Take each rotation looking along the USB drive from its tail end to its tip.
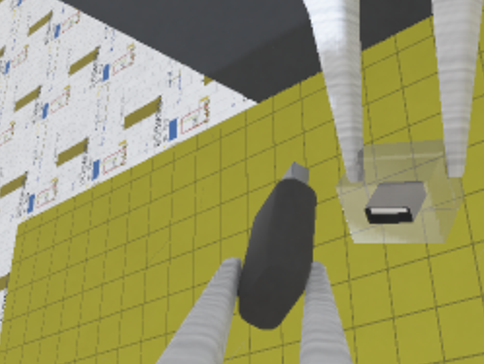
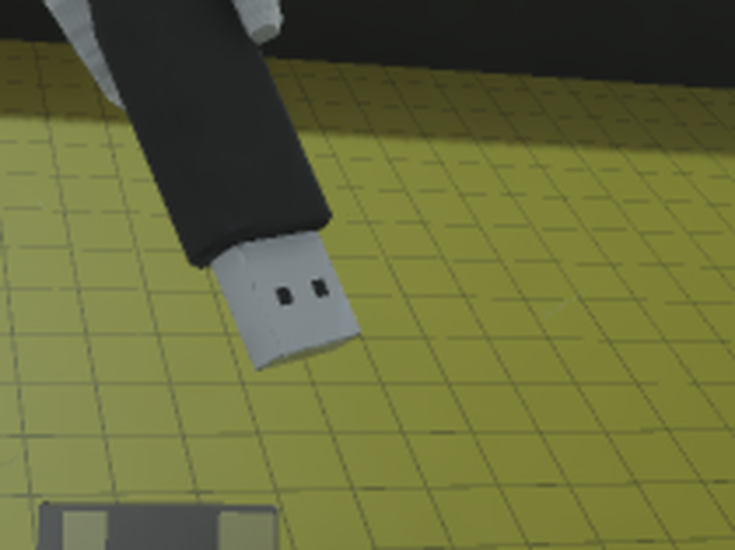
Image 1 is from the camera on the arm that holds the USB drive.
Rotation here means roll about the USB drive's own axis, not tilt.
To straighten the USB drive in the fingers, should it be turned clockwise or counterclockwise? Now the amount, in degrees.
counterclockwise, 30°
